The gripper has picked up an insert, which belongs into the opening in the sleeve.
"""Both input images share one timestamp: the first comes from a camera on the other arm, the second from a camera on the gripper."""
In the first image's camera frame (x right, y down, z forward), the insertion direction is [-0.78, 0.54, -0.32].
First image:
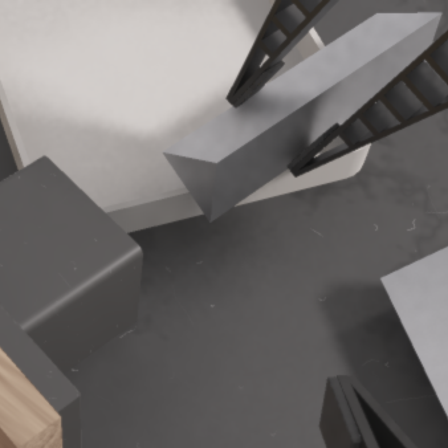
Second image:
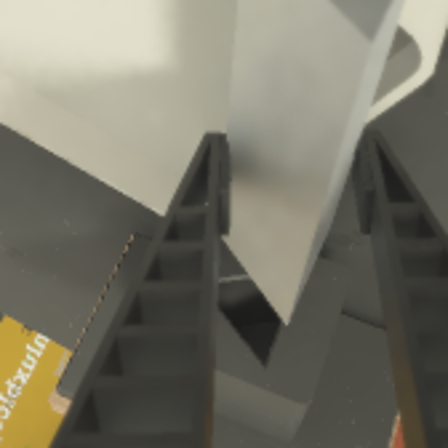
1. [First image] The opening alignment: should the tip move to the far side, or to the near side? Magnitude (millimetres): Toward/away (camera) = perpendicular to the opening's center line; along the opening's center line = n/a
Far side, 4.3 mm
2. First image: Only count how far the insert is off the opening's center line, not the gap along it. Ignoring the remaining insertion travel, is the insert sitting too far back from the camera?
No.
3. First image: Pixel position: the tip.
(195, 179)
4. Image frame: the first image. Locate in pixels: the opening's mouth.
(90, 240)
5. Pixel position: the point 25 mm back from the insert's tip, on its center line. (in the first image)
(251, 142)
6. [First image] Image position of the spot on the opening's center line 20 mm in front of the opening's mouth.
(139, 208)
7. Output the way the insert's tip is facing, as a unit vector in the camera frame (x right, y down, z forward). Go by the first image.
[-0.78, 0.54, -0.32]
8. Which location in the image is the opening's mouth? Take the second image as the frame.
(254, 304)
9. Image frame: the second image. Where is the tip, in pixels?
(278, 259)
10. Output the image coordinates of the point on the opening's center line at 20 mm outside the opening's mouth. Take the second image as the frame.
(260, 277)
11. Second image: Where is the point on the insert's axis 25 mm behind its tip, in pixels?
(289, 213)
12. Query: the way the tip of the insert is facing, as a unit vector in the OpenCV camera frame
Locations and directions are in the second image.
[-0.08, 0.59, 0.81]
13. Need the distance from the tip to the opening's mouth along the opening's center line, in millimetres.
40.5 mm
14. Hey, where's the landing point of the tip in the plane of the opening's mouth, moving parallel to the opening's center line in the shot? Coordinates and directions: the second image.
(265, 318)
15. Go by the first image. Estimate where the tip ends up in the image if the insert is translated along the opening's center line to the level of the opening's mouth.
(99, 244)
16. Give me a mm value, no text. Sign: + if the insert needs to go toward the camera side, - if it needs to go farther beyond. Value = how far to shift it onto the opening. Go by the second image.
-3.2
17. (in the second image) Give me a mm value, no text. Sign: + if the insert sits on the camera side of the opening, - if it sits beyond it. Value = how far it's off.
3.2
